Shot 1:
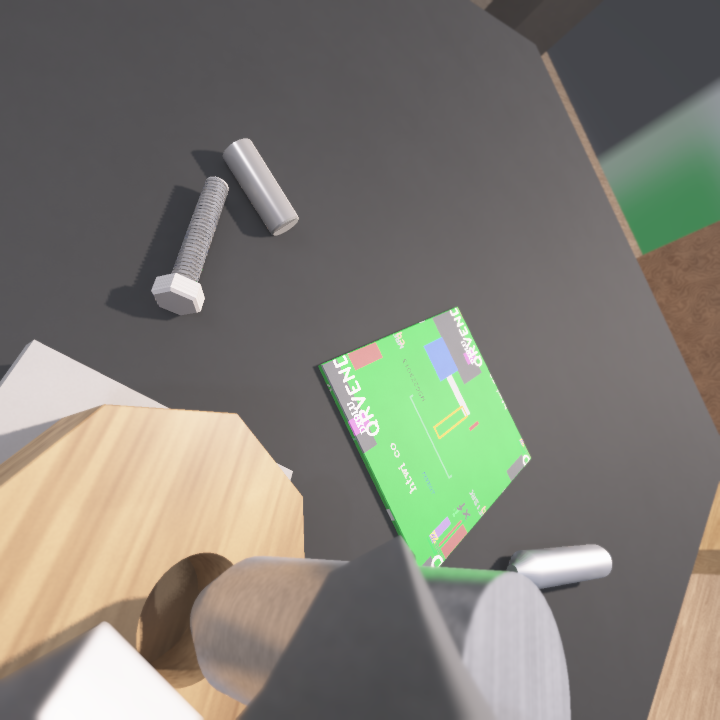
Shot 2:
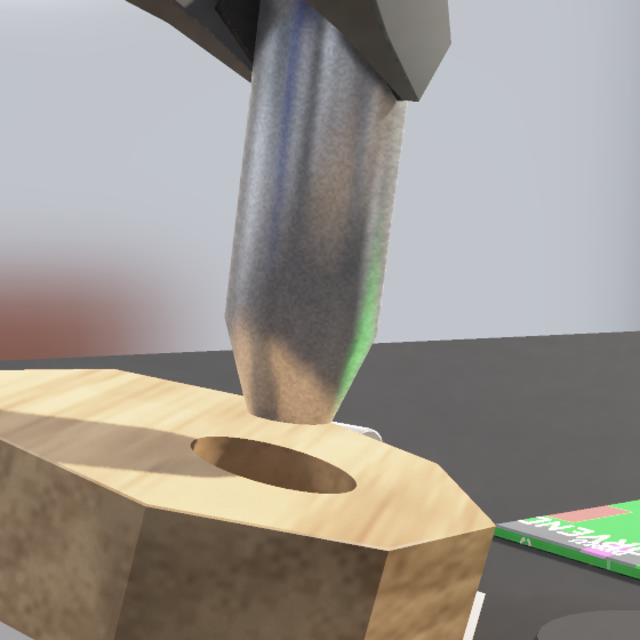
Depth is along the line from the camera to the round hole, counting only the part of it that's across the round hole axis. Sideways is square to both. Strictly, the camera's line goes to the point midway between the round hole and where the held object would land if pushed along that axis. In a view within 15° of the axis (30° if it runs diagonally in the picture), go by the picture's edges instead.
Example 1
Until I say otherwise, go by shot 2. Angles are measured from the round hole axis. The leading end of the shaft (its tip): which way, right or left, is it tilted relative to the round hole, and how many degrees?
Right, 7°
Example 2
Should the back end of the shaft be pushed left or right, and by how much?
Right, 7°
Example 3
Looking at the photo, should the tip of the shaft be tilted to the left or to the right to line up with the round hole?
To the left.
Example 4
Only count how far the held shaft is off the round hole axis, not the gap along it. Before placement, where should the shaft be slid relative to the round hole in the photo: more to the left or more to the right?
It should be slid more to the left.
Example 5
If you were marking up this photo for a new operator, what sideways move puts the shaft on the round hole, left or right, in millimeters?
Left, 0.6 mm
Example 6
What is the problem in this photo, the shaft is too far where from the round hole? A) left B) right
B
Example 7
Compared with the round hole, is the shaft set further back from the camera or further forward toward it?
Further back
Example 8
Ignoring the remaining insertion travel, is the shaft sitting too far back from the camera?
Yes.
